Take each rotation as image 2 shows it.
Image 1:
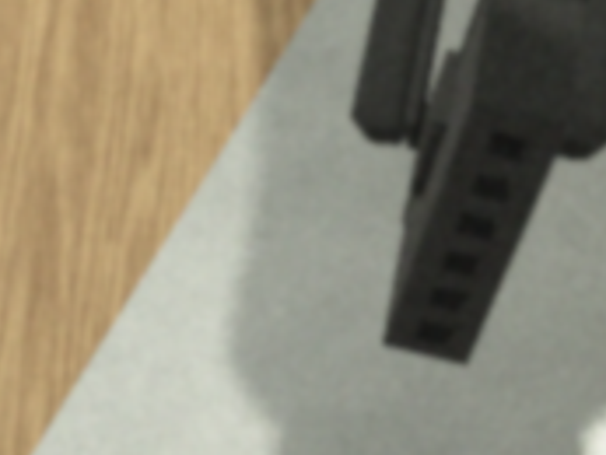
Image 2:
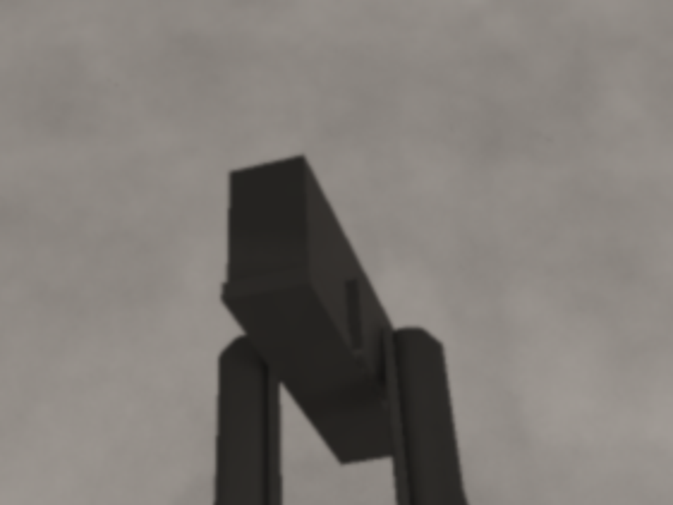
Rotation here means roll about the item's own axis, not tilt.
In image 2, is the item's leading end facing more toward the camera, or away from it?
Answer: Away
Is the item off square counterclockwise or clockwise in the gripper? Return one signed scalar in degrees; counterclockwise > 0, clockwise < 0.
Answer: 15
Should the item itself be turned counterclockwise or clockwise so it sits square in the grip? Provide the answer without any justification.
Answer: Clockwise
